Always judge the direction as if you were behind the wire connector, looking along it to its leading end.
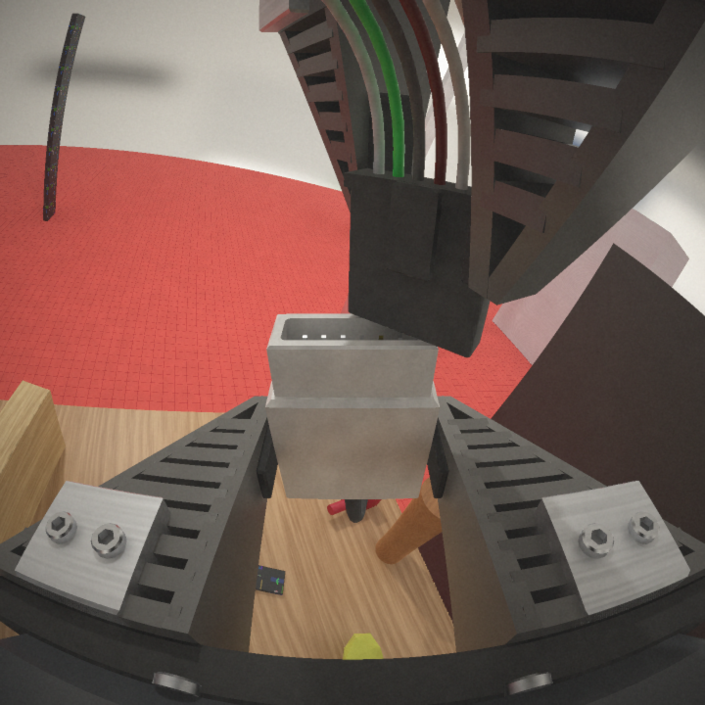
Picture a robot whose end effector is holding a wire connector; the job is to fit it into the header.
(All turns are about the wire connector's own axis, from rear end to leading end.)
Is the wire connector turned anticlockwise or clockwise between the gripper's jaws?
Anticlockwise
